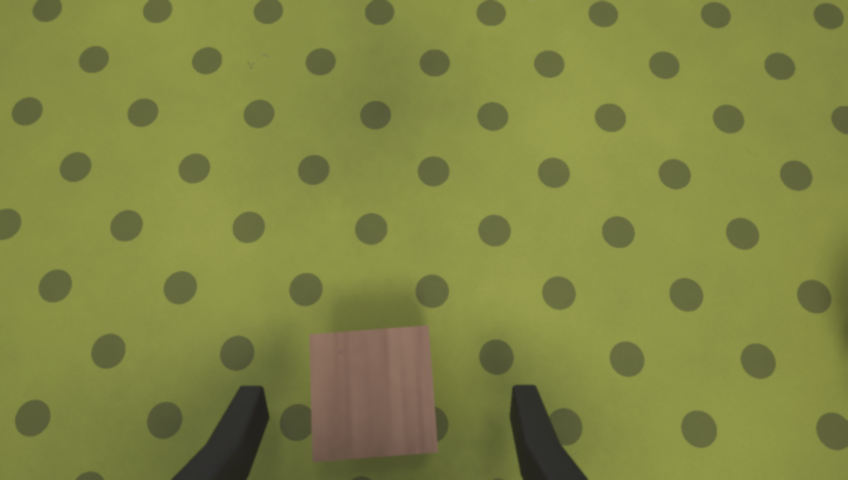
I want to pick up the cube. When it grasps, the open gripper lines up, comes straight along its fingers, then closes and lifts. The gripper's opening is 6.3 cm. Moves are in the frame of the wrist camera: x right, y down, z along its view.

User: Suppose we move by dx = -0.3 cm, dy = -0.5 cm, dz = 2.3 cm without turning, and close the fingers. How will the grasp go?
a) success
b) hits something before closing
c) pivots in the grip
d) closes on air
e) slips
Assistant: a
